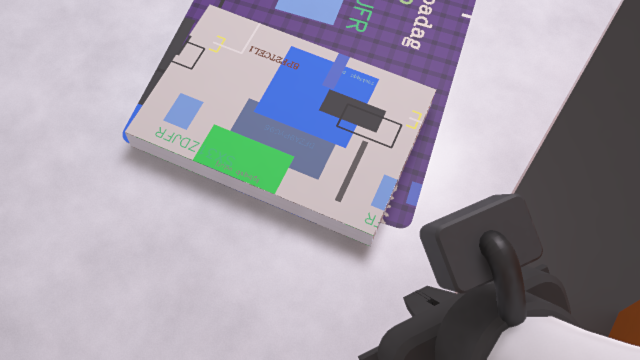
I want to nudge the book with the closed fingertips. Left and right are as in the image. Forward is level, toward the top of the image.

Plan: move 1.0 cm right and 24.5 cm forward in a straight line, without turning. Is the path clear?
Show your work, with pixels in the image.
Path of the gripper's tip: [416, 296] to [409, 21]
Height above the table: 3.3 cm to 3.3 cm
Nothing is in the way.
Answer: Yes
